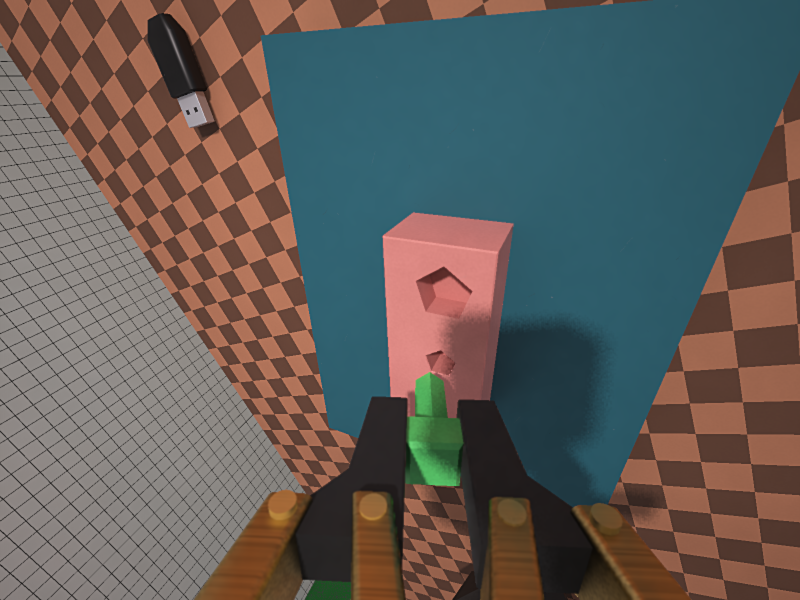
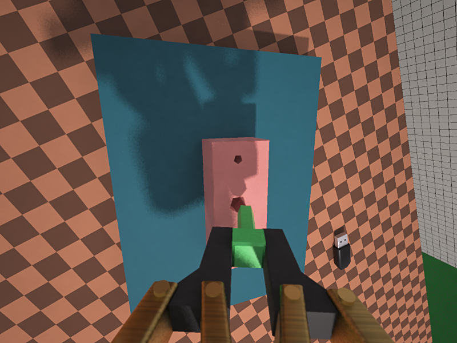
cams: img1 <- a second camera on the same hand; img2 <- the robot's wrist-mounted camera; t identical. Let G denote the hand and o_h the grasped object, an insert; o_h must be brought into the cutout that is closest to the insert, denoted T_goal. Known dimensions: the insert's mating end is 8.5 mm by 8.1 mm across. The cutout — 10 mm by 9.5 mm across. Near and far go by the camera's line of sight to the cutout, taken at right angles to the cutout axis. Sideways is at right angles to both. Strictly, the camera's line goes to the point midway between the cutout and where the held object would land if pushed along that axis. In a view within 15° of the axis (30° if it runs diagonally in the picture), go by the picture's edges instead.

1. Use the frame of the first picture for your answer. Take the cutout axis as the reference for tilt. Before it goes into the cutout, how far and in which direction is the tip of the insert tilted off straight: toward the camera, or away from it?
16° away from the camera
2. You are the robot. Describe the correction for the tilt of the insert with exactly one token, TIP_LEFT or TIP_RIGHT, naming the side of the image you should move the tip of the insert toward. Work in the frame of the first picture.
TIP_RIGHT
